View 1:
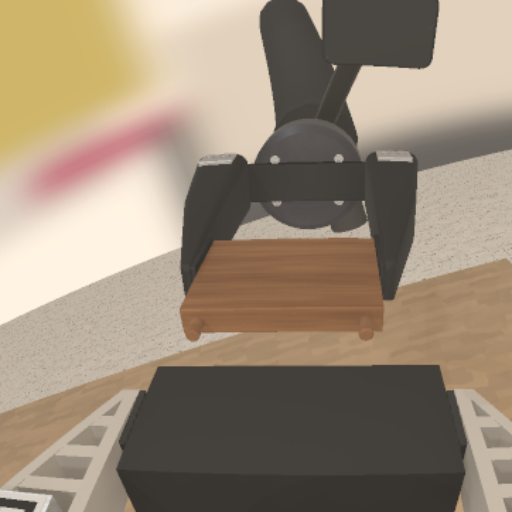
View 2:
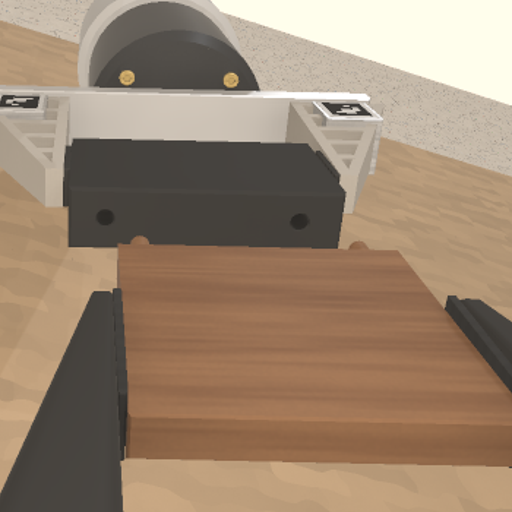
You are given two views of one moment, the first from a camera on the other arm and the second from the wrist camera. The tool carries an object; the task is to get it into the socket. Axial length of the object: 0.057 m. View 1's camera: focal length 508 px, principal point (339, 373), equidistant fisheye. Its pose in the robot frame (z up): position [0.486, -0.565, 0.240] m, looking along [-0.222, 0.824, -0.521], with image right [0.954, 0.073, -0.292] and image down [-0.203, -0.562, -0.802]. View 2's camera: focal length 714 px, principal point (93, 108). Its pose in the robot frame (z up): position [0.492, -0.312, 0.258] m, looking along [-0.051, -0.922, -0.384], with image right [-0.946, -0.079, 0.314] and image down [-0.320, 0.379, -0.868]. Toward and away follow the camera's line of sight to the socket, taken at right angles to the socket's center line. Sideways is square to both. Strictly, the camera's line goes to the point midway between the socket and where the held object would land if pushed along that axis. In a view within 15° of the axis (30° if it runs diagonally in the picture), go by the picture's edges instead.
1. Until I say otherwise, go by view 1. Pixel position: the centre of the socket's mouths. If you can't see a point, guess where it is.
(300, 389)
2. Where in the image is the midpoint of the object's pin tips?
(277, 335)
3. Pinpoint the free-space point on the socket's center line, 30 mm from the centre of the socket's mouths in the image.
(306, 322)
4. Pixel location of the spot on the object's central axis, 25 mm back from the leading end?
(285, 290)
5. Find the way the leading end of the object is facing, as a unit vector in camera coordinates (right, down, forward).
[0.00, 0.62, -0.78]
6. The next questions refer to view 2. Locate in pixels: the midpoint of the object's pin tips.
(248, 245)
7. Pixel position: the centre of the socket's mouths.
(202, 220)
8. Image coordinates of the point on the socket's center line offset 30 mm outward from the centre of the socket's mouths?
(223, 287)
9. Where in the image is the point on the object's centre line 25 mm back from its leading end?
(275, 311)
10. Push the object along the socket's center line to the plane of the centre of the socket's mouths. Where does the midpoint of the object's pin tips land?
(232, 208)
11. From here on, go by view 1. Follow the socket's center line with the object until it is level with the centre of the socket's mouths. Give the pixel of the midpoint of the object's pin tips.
(270, 378)
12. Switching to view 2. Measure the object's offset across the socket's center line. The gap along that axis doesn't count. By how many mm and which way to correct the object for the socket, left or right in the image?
8 mm left
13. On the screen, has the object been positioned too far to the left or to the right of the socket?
It has been positioned too far to the right.
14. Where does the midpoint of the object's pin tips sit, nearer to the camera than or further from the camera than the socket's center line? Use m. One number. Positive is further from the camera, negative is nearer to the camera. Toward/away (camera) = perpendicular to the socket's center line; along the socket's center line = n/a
0.000
